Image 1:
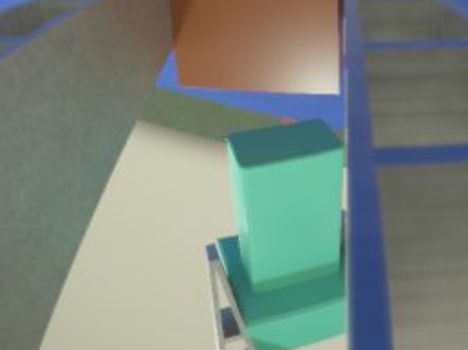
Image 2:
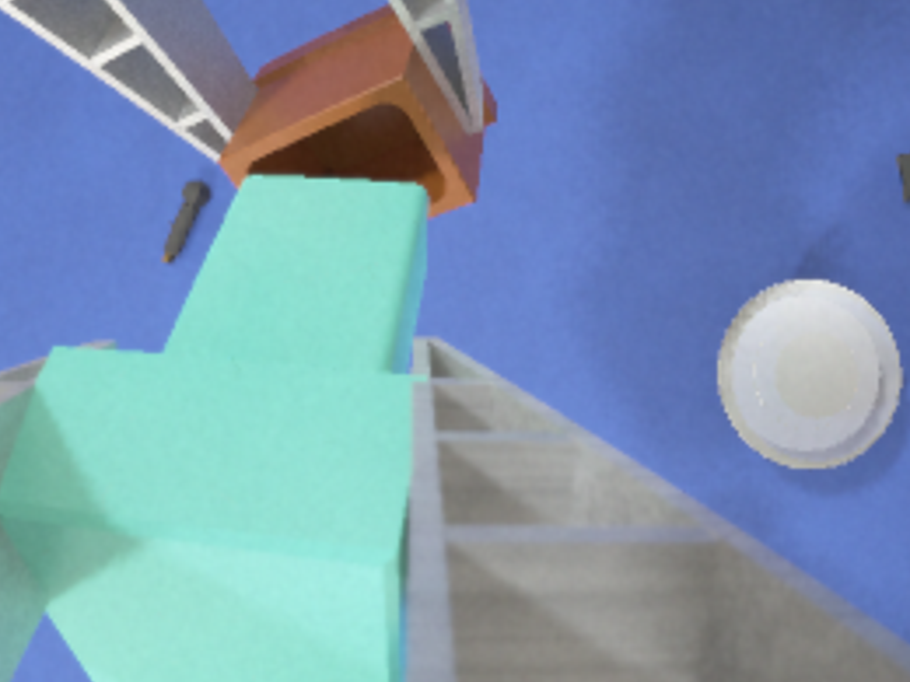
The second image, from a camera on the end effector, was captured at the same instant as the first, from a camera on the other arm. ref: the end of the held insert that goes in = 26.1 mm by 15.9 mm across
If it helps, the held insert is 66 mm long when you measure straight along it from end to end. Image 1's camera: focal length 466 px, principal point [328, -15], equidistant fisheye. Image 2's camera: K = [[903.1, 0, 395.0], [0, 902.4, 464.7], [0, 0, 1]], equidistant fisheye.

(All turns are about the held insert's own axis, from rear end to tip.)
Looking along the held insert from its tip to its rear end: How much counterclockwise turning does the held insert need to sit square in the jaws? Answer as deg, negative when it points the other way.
0
